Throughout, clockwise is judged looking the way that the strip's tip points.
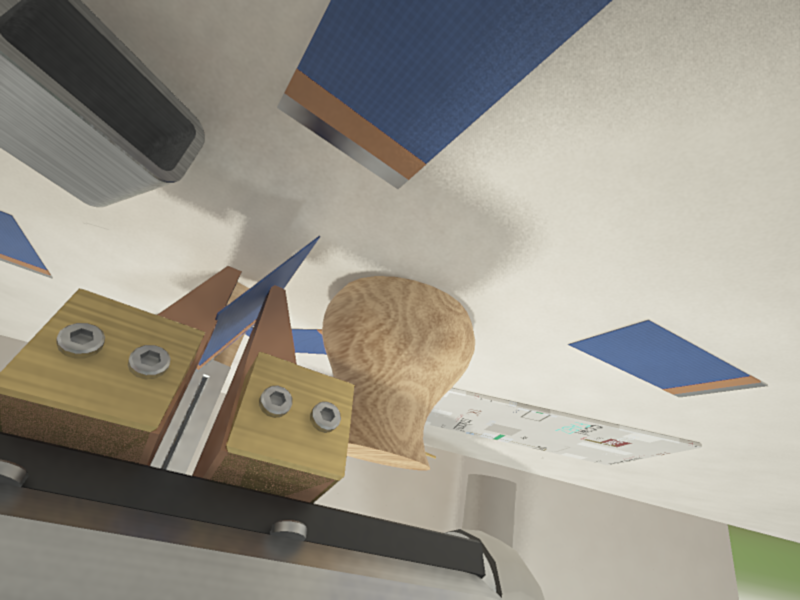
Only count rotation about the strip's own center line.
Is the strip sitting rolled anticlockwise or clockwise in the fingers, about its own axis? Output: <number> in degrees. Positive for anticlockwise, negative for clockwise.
-26
